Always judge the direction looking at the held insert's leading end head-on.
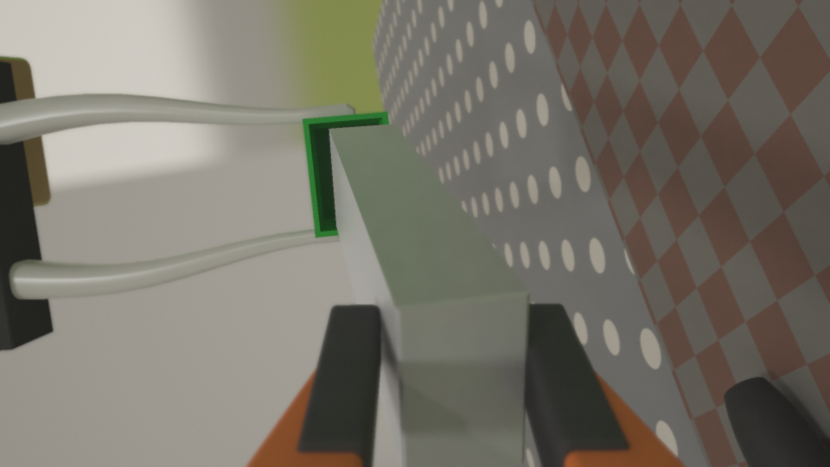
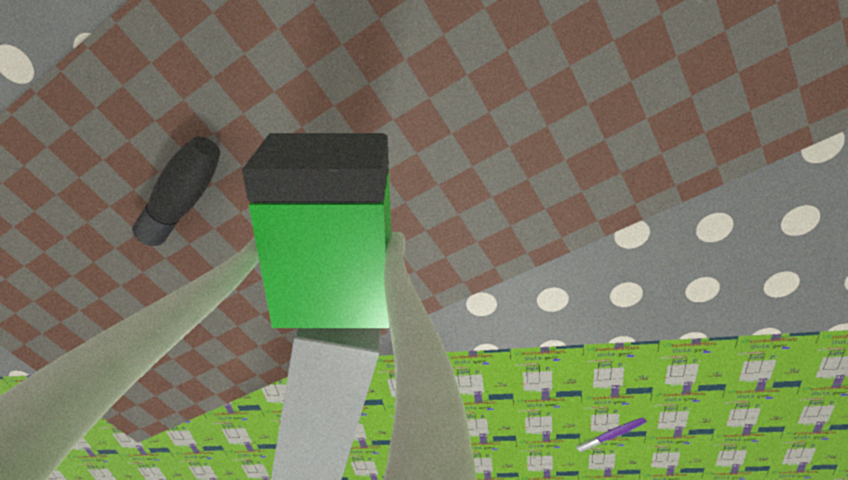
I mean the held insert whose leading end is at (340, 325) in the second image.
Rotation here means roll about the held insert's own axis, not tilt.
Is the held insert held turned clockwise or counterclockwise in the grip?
Clockwise
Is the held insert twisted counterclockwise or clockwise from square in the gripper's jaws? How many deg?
2 degrees clockwise
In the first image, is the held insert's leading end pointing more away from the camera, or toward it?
Away
